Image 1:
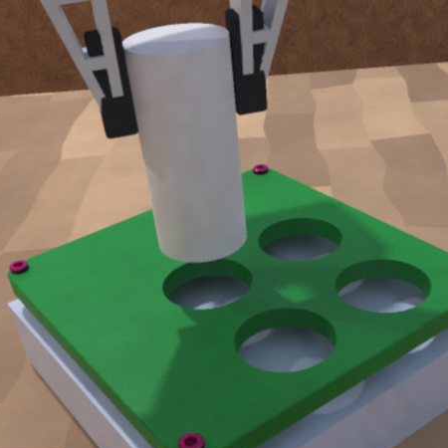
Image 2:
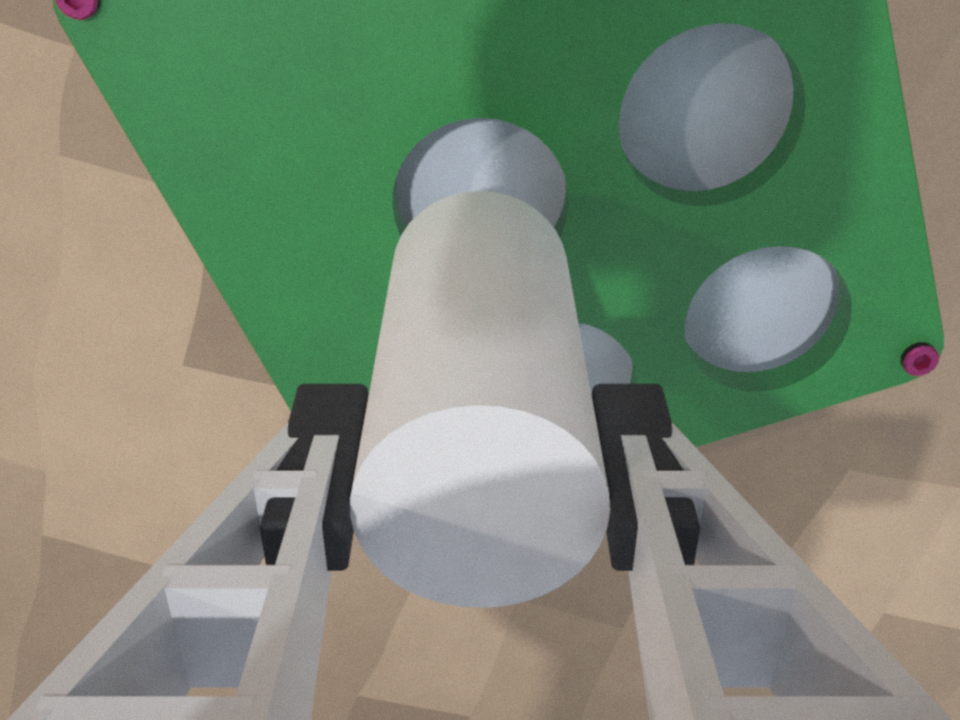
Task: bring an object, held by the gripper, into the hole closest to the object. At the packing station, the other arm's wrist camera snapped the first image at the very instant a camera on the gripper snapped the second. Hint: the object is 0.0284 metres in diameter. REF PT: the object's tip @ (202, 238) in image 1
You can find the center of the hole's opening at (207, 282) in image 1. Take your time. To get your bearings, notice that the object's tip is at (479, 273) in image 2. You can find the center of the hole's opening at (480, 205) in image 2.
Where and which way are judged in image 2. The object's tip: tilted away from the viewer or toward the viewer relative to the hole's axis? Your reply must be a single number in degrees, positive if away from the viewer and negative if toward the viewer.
0
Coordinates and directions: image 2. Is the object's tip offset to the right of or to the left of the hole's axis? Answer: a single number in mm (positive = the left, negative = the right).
0
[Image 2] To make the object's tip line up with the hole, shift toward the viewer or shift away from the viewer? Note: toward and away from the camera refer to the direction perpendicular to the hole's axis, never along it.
Toward
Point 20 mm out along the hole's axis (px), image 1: (200, 231)
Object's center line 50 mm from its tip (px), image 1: (180, 77)
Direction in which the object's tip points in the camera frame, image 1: [0.08, 0.76, 0.65]
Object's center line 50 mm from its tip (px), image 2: (479, 459)
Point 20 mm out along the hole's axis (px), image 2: (480, 252)
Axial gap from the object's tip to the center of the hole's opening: 19 mm
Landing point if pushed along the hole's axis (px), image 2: (479, 226)
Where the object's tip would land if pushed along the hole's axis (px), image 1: (209, 288)
